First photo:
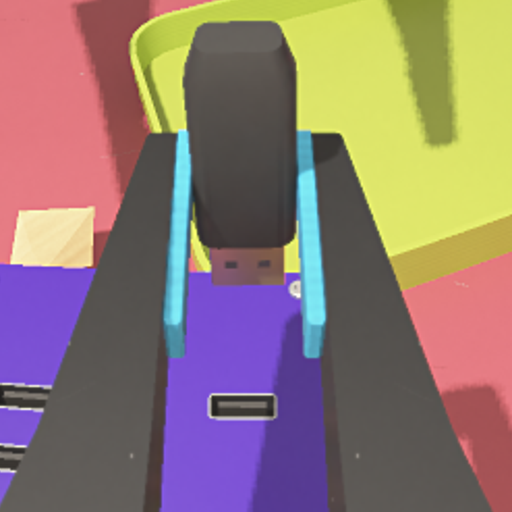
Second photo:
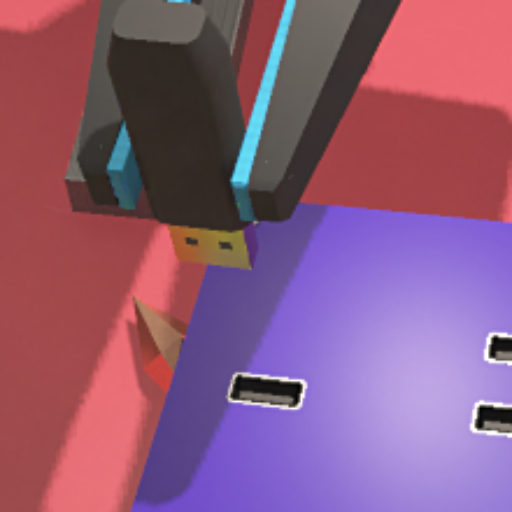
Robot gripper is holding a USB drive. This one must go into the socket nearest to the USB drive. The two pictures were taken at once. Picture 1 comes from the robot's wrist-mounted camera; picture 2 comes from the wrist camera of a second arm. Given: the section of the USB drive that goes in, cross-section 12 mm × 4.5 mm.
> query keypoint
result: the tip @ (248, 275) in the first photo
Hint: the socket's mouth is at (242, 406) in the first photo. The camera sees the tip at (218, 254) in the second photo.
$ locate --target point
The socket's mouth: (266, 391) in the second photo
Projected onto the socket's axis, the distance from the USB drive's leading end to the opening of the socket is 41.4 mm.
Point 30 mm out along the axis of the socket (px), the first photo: (244, 319)
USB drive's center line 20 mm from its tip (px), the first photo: (245, 192)
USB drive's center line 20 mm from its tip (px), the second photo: (196, 170)
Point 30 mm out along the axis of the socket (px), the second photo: (236, 293)
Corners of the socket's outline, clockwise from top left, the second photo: (235, 374), (304, 382), (298, 407), (228, 399)
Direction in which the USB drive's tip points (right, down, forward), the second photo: [0.06, 0.51, 0.86]
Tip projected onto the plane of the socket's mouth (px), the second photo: (262, 393)
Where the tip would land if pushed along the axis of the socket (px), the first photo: (246, 403)

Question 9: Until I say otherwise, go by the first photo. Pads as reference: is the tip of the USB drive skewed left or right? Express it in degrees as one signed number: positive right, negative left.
2

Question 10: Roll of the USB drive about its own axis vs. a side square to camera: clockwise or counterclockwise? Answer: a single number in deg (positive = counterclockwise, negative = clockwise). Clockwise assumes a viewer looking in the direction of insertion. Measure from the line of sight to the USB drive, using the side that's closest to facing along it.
-2

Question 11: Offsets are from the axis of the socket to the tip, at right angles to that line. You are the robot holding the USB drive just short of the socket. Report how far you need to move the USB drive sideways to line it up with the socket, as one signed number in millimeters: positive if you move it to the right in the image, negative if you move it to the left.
-0.6 mm

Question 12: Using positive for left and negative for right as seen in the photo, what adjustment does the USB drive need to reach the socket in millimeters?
+0.6 mm

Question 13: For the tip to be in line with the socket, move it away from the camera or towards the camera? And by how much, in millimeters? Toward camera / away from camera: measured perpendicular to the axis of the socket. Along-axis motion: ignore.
0.7 mm towards

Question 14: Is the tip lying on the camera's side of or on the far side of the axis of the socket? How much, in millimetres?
0.7 mm to the far side

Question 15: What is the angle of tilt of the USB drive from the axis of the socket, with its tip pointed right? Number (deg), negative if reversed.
2

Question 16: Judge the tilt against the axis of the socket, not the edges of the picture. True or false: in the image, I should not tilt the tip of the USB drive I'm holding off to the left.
False
